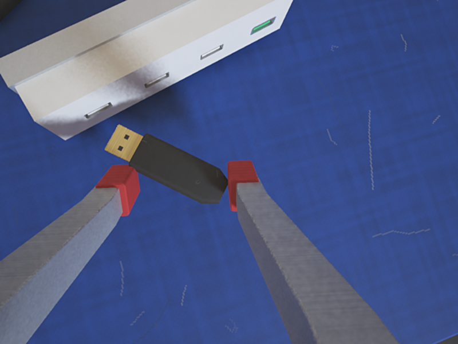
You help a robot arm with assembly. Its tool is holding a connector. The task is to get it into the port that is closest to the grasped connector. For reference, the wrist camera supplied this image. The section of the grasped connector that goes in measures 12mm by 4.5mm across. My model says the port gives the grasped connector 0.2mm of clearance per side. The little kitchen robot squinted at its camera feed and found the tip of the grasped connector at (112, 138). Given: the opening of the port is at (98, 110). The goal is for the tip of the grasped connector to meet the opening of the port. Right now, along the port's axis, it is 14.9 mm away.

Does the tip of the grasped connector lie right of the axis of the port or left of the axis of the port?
left
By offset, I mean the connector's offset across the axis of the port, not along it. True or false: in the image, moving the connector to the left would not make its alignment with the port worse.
False
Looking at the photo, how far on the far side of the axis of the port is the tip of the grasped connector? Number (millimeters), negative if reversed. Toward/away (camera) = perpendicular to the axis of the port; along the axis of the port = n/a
-3.9
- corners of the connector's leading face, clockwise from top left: (118, 123), (121, 127), (107, 151), (103, 149)
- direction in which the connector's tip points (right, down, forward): [-0.90, -0.44, 0.02]
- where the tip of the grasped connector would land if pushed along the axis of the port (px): (95, 107)
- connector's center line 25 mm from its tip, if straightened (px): (143, 189)
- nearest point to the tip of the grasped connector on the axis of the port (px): (115, 139)
